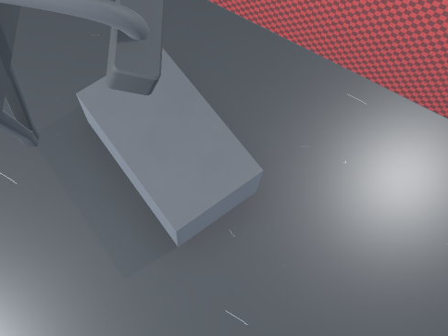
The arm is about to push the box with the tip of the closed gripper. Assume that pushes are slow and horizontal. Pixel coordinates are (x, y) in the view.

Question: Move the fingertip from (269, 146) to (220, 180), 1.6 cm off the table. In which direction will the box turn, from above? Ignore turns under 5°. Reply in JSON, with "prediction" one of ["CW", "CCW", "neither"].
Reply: {"prediction": "CW"}
